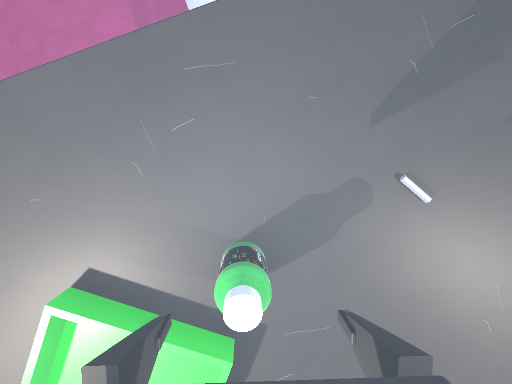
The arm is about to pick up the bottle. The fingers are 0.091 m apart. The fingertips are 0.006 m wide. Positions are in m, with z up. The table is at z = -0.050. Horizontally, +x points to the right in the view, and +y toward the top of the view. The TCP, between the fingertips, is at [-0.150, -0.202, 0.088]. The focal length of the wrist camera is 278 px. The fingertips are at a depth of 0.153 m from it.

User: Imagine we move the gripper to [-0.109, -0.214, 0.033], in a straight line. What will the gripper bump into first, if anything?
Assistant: The bottle

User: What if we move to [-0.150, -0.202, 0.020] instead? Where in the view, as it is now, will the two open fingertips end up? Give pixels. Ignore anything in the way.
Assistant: [194, 270] and [309, 268]

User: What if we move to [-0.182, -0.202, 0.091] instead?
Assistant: [107, 323] and [279, 319]

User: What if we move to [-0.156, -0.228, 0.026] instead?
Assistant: [185, 306] and [301, 303]

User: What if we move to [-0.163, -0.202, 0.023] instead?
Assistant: [177, 271] and [293, 269]

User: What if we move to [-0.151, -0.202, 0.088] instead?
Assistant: [168, 319] and [334, 315]

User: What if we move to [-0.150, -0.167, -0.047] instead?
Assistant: [205, 211] and [295, 210]

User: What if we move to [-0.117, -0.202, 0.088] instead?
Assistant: [232, 317] and [395, 313]

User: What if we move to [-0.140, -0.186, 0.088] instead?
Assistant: [188, 291] and [354, 287]
